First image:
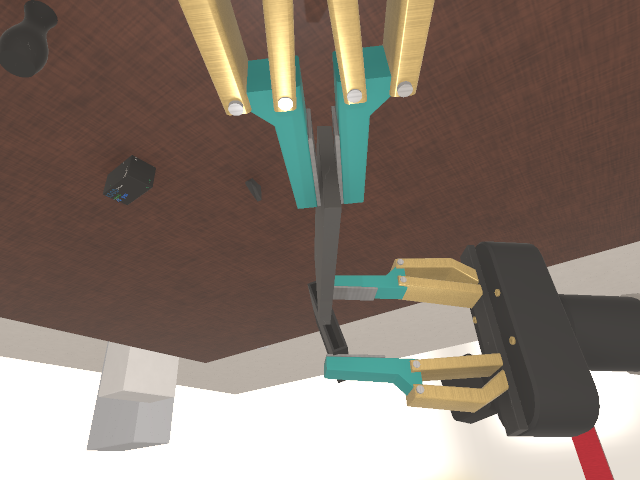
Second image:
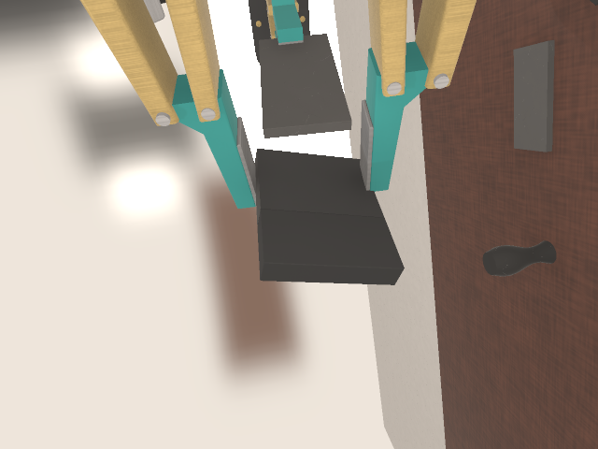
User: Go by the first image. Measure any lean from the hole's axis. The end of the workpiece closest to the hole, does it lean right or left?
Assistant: It leans left.
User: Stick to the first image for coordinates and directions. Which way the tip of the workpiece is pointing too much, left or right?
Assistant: It points too much to the left.
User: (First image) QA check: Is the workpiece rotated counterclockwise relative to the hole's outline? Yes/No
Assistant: No
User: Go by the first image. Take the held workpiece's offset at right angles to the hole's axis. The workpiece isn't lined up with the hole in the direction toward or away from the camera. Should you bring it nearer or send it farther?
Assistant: Nearer
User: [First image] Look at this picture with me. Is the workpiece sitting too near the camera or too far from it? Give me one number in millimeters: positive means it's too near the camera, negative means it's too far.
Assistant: -3.4 mm
